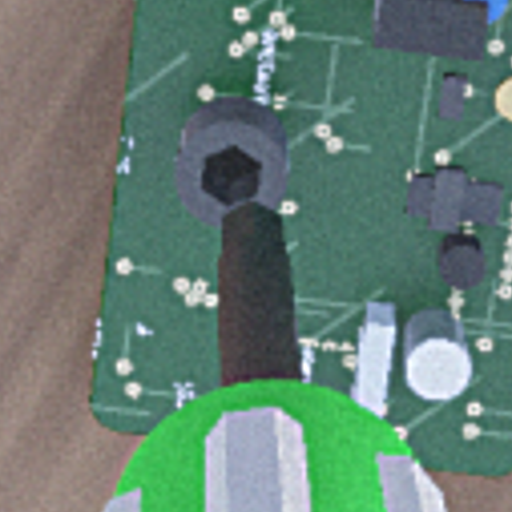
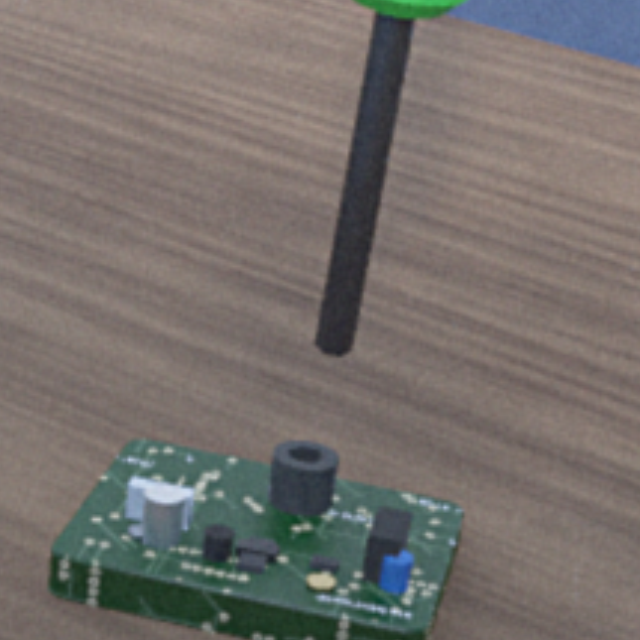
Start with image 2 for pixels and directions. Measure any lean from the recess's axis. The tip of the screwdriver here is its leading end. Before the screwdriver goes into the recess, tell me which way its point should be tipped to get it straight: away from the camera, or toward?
Toward
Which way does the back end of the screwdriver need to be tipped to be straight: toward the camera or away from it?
The back end needs to be tipped away from the camera.
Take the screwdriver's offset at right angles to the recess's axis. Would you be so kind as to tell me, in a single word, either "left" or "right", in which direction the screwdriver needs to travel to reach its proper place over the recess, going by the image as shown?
left
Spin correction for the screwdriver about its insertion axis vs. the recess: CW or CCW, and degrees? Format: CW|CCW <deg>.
CW 8
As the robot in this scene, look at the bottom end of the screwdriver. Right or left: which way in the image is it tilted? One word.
left
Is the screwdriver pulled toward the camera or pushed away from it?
pulled
